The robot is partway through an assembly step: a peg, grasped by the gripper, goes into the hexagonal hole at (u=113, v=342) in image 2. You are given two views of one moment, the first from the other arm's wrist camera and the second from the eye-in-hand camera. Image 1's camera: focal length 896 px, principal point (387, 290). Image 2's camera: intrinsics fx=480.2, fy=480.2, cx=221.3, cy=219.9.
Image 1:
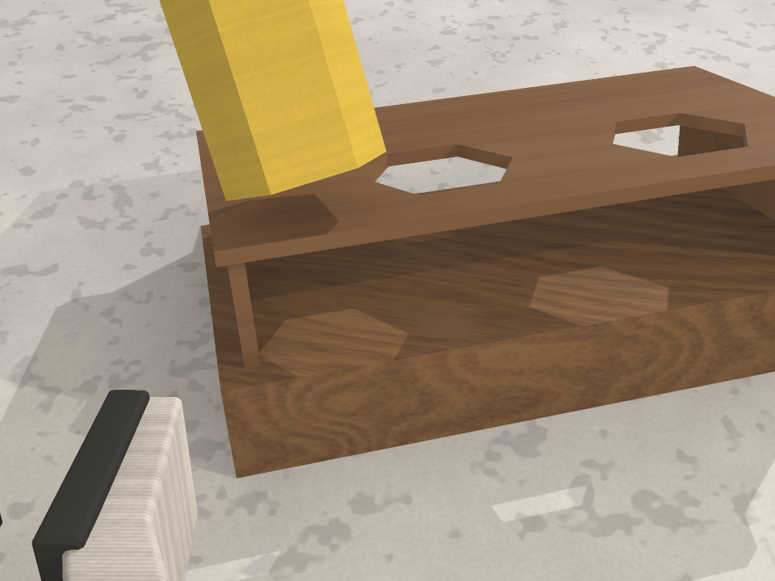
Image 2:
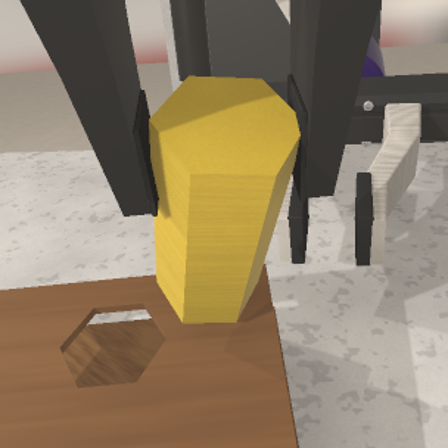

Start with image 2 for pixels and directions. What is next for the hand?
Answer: Tilt the peg's tail end 5 degrees to the left and 16 degrees further from the camera, pivoting on its tip. Shift the peg 31 mm to the left and 6 mm nearer to the camera. Then slide it straight in.

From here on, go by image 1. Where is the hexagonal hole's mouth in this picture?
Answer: (439, 167)

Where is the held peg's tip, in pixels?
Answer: (307, 176)

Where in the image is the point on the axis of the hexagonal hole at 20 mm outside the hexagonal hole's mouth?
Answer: (435, 70)

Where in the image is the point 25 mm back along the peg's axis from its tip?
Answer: (265, 39)

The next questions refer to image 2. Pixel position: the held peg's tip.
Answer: (208, 281)

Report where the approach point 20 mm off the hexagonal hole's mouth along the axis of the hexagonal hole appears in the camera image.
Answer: (95, 297)

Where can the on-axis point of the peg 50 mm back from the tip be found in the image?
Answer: (222, 172)

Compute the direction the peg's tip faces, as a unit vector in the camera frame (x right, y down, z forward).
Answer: [-0.09, 0.58, 0.81]

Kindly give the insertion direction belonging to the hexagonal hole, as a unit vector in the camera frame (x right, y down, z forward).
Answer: [0.09, 0.76, 0.65]

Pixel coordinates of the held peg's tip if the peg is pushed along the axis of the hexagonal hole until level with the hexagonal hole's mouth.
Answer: (210, 296)

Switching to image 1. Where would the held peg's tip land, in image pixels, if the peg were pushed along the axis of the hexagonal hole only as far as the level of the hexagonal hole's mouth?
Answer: (311, 211)
